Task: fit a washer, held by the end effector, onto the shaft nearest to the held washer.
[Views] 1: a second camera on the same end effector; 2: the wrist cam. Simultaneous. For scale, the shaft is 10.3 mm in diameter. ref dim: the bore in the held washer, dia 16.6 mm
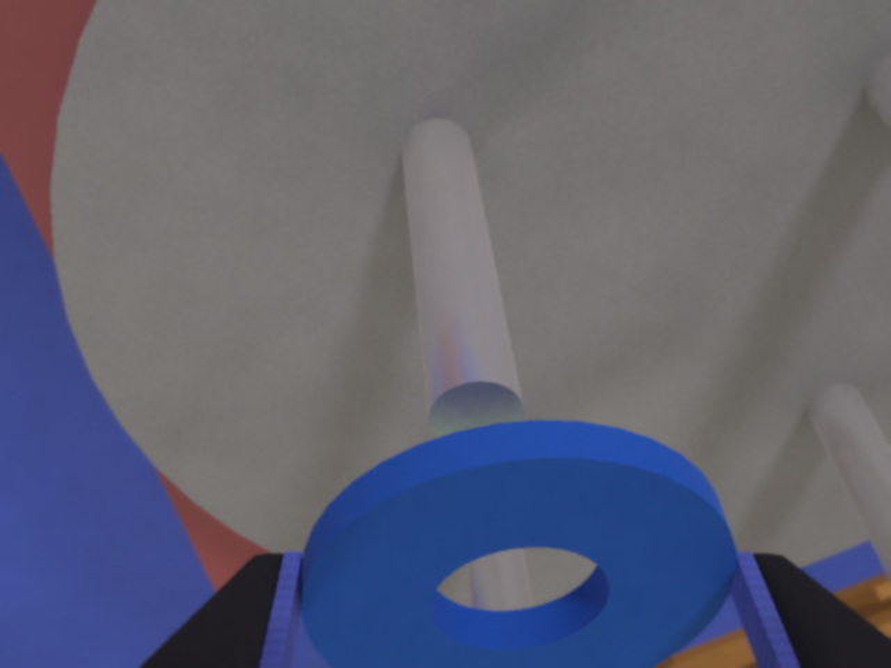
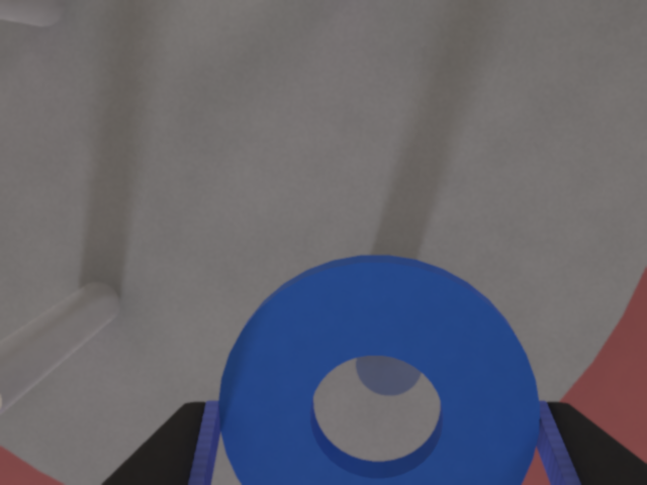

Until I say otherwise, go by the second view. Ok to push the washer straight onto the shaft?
Yes. It's lined up and straight, so push it straight on.
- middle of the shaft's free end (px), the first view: (476, 415)
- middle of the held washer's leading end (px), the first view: (514, 562)
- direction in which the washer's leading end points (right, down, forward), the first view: [-0.09, -0.67, 0.74]
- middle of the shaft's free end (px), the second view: (388, 364)
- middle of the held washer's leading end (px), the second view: (376, 403)
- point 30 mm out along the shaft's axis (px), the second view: (390, 463)
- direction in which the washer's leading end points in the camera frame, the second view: [0.09, -0.21, 0.97]
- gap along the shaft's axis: 17.8 mm
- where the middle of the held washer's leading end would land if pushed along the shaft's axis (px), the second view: (377, 354)
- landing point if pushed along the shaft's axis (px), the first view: (491, 425)
